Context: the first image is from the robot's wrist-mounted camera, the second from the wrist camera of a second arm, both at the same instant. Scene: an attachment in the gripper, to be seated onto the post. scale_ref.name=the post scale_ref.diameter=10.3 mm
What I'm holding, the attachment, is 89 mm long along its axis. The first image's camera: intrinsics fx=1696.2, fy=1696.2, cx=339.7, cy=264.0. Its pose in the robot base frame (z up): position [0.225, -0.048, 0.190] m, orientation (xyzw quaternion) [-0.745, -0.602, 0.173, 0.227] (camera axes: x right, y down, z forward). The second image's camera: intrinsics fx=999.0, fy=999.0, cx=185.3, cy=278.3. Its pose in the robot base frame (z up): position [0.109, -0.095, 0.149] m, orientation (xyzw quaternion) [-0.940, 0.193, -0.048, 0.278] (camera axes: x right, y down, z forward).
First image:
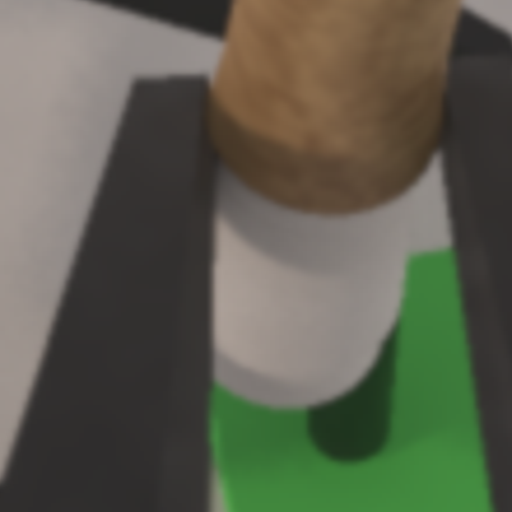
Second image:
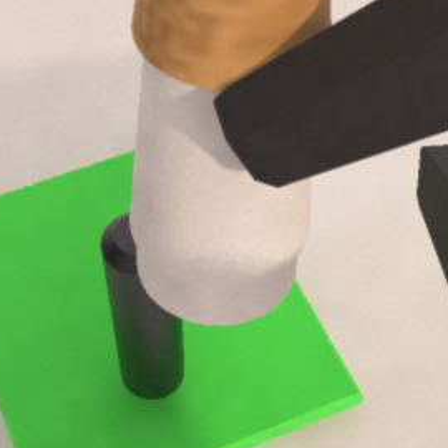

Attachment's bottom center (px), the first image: (284, 319)
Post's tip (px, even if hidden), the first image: (355, 254)
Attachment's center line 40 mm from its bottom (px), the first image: (330, 84)
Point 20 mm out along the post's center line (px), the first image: (360, 136)
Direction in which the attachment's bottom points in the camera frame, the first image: [-0.12, 0.50, 0.86]
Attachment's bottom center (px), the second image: (216, 263)
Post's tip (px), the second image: (139, 234)
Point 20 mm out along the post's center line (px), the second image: (128, 130)
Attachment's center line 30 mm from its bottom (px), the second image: (228, 72)
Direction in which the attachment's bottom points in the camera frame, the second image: [-0.02, 0.63, 0.77]
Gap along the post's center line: 1.3 mm
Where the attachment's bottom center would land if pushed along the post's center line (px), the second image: (216, 269)
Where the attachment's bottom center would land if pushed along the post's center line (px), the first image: (284, 325)

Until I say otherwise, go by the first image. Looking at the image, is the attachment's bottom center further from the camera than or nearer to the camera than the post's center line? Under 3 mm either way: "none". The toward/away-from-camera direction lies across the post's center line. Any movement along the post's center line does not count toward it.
Nearer

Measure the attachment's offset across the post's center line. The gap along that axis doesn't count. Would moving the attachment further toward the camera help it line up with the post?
No

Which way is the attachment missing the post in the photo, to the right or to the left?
It's missing it to the left.

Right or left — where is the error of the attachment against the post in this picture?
Left

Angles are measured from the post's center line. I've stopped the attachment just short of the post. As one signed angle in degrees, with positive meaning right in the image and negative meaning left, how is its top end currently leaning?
6°

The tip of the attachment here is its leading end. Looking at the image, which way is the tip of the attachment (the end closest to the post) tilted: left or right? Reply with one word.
left

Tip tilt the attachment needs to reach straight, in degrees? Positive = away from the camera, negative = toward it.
-3°

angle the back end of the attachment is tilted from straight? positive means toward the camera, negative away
+3°

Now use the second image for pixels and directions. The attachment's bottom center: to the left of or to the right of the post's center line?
Right
